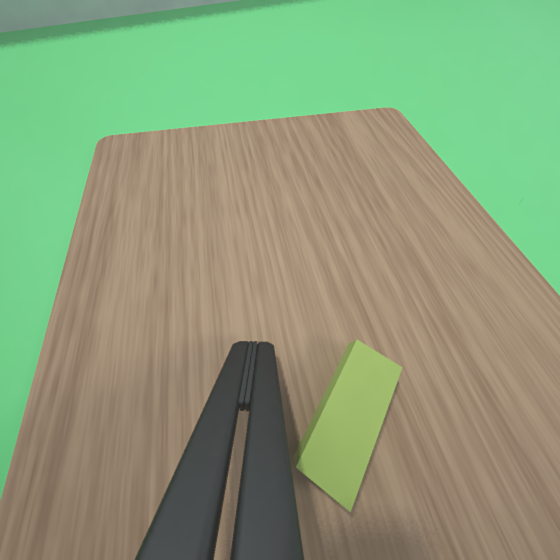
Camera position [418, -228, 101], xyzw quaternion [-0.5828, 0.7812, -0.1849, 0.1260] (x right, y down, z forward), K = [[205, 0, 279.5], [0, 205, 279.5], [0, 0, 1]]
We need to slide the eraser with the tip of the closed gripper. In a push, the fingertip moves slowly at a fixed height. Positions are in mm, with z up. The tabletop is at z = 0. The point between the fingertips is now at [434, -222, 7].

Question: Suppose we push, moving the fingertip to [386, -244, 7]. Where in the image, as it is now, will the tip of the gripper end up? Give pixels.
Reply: [343, 459]

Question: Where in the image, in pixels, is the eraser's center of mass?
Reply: [349, 410]

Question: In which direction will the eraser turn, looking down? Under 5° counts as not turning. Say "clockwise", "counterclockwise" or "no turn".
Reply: counterclockwise

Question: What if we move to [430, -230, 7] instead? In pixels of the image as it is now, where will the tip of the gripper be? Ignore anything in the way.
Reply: [273, 347]
